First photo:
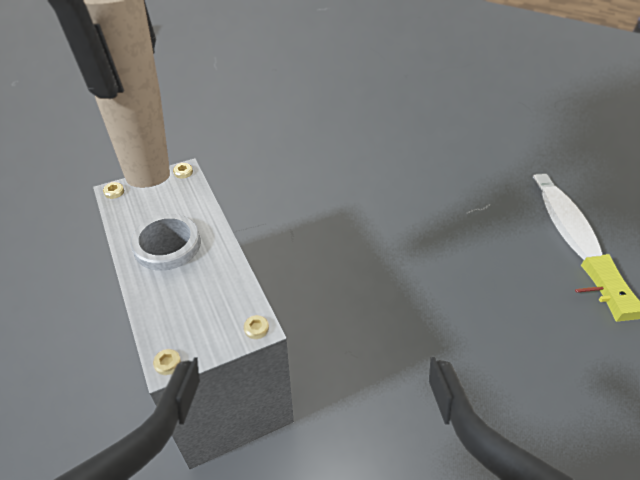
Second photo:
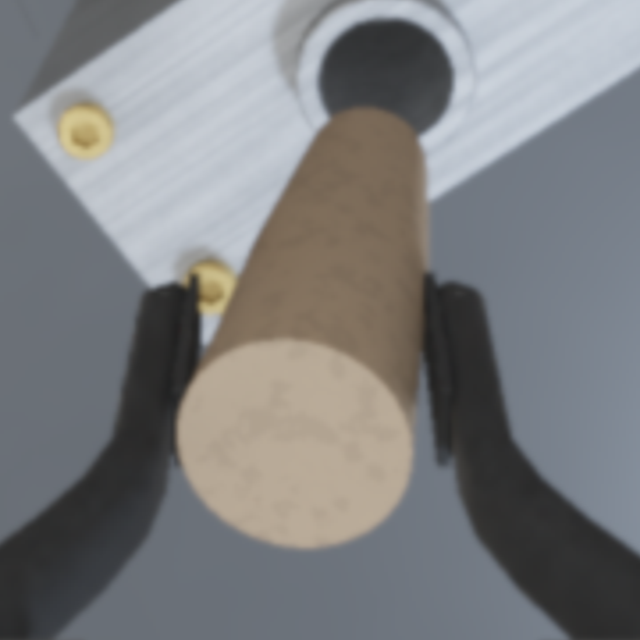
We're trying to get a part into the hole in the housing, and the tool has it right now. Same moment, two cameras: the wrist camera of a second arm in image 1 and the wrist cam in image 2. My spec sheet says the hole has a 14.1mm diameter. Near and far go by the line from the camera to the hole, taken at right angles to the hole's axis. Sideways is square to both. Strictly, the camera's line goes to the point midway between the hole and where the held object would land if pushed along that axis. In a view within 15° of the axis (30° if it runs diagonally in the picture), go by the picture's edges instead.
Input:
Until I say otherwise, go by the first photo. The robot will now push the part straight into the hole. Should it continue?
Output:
Not yet. Swing the part's rear end 3.4° to the left and 7.4° toward the viewer, pivoting on its tip. Move the part 0.7 mm to the left and 2.6 mm toward the viewer. Then slide it straight in.
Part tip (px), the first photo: (148, 176)
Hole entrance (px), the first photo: (164, 236)
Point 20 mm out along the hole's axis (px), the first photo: (146, 180)
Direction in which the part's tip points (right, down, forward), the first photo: [0.00, 0.77, 0.63]
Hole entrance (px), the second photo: (385, 81)
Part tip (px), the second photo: (366, 164)
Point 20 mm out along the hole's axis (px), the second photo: (396, 159)
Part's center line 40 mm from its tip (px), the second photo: (298, 425)
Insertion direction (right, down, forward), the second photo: [0.00, -0.25, 0.97]
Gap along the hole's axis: 19.1 mm
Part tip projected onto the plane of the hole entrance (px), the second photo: (360, 89)
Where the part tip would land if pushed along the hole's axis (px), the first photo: (165, 229)
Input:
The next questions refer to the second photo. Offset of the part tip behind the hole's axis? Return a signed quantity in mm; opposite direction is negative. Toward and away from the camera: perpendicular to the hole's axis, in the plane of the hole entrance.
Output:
0.6
